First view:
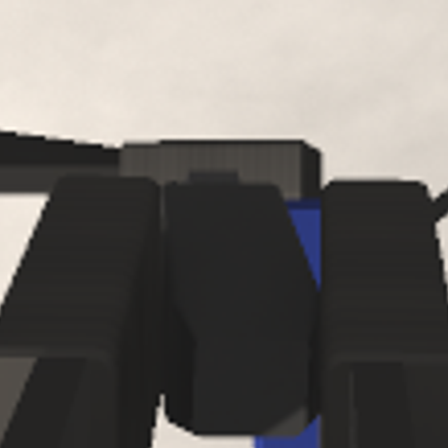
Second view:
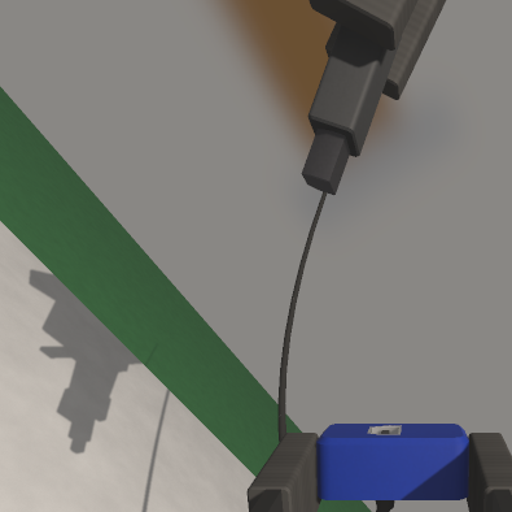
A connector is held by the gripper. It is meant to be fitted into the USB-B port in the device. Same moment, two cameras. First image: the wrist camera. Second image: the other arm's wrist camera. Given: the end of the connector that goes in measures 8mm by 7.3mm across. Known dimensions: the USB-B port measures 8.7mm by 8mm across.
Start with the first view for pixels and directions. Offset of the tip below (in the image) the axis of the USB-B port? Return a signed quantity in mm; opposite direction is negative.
-15.2
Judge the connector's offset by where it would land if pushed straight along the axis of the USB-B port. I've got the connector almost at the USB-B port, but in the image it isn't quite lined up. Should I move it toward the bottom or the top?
bottom
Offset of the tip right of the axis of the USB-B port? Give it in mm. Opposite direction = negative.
-12.6
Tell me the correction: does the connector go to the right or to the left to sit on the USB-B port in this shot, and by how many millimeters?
To the right, 12.6 millimeters
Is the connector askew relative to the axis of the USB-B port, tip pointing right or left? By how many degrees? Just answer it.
left, 7°
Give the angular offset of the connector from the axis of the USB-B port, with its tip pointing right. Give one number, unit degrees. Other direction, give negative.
-7
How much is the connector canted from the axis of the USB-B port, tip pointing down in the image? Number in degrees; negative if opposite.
-19
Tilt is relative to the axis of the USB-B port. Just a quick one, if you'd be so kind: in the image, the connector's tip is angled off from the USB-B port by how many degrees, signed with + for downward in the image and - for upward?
-19°
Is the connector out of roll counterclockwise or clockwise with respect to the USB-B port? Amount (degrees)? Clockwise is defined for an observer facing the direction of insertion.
clockwise, 2°
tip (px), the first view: [211, 201]
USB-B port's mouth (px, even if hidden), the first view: [316, 319]
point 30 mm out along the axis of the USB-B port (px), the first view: [318, 327]
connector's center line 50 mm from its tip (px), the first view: [249, 381]
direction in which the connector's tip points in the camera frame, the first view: [-0.13, -0.10, 0.99]
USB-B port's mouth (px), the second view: [384, 430]
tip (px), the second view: [318, 184]
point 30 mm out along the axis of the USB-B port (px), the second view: [384, 324]
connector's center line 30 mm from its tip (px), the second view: [358, 71]
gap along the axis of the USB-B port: 64.2 mm
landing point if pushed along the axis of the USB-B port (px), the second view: [323, 442]
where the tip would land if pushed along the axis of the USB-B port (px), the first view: [237, 220]
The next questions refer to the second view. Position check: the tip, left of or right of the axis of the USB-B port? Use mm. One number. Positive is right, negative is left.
-16.6
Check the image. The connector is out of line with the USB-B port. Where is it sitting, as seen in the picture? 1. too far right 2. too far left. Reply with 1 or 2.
2
